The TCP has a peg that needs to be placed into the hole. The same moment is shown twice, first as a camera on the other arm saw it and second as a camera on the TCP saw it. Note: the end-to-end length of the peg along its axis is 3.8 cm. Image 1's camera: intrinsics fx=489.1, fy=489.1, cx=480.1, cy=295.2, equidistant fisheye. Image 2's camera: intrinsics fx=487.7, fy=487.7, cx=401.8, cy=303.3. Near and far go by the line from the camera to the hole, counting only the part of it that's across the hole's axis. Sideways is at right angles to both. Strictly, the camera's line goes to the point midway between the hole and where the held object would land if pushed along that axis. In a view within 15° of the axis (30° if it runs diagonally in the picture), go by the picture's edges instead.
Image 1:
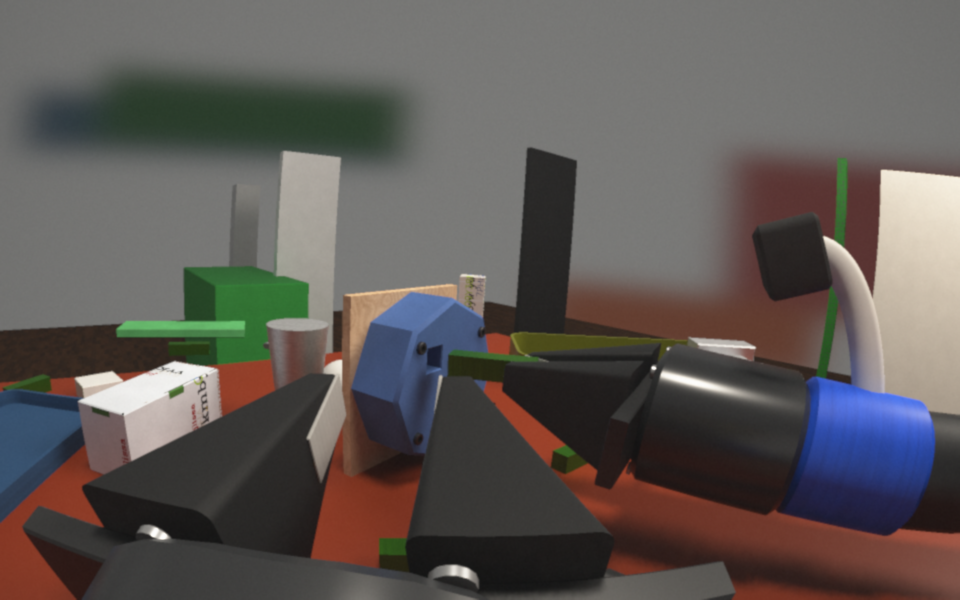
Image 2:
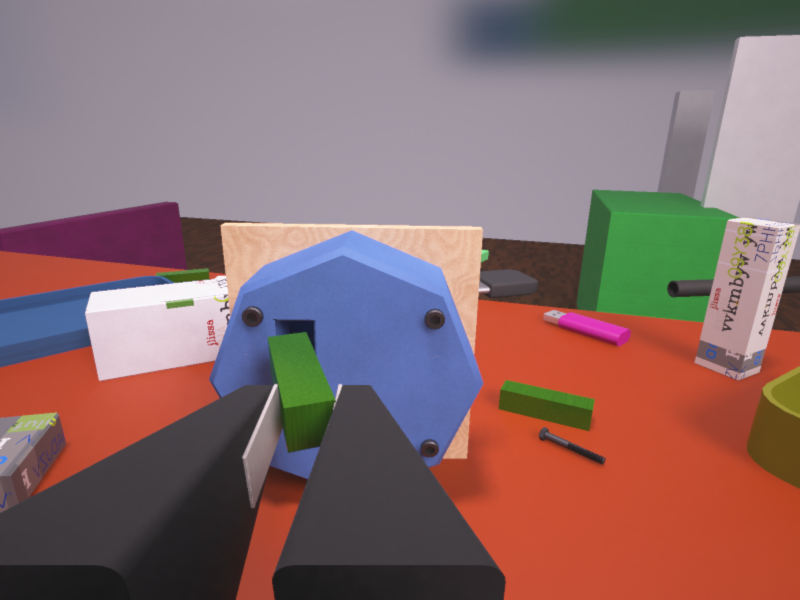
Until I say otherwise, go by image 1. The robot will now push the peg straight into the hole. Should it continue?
Not yet. Tilt the peg's rear end 7 deg down in the image and 18 deg towards the camera, pivoting on its tip. Then slide it straight in.

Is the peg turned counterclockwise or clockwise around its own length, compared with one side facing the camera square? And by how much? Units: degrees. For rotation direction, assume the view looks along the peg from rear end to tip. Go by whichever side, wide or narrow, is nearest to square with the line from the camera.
16 deg counterclockwise
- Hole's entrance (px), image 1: [434, 359]
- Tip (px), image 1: [450, 362]
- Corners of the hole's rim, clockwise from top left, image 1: [428, 349], [442, 345], [441, 368], [426, 373]
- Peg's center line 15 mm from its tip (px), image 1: [484, 366]
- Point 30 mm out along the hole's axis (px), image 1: [493, 372]
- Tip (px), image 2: [288, 351]
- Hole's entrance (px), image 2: [294, 339]
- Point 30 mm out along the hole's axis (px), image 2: [267, 391]
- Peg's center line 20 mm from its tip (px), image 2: [298, 385]
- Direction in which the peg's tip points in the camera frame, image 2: [-0.33, -0.30, 0.90]
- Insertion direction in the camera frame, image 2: [0.00, -0.32, 0.95]
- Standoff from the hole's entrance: 8.6 mm
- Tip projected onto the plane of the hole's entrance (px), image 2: [295, 339]
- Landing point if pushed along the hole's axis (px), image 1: [434, 359]

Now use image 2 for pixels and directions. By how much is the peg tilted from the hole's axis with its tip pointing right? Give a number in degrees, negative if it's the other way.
-16

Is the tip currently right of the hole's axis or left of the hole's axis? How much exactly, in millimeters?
0.0 mm
